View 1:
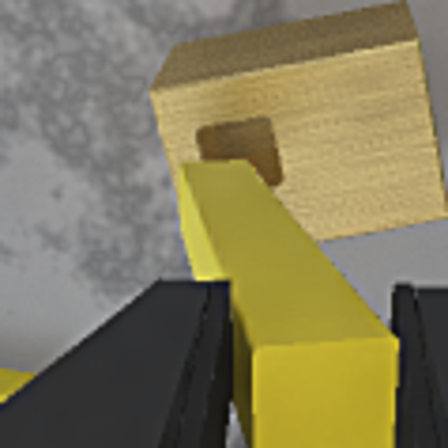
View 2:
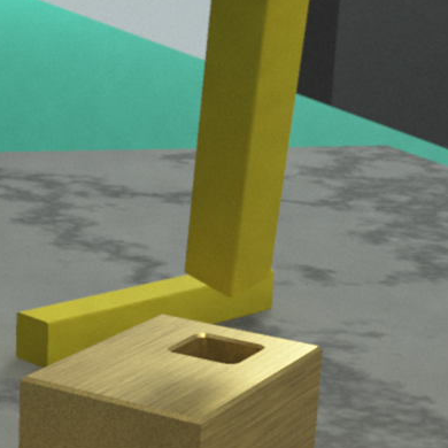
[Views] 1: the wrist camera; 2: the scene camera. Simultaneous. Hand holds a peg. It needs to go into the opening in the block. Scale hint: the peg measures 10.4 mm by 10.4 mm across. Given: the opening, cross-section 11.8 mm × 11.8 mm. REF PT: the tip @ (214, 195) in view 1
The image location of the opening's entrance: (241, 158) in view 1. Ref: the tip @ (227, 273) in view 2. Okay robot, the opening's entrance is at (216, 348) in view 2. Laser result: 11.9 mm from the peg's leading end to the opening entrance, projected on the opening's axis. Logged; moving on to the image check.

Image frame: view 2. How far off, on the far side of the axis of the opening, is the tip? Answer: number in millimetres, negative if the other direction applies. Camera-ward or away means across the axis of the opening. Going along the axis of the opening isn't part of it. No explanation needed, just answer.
2.8

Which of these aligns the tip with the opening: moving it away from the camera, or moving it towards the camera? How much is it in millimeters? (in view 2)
2.8 mm towards

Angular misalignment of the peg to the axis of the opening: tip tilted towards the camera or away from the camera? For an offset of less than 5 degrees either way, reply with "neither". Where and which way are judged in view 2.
Away

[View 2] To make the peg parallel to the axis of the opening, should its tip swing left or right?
Right

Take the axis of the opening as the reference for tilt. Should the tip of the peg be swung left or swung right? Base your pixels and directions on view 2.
It should be swung right.

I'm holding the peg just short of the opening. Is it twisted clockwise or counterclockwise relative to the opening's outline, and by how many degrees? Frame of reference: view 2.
Clockwise, 13 degrees.

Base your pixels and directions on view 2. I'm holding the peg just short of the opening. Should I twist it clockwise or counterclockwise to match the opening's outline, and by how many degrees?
Counterclockwise, 13 degrees.
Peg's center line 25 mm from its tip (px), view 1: (236, 238)
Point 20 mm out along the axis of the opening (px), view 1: (228, 214)
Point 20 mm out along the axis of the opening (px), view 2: (223, 227)
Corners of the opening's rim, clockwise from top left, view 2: (166, 350), (201, 332), (265, 346), (232, 364)
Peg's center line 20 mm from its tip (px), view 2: (240, 164)
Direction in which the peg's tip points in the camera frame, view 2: [-0.05, 0.83, 0.56]
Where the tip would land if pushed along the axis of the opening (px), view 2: (222, 343)
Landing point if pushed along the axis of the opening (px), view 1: (223, 163)
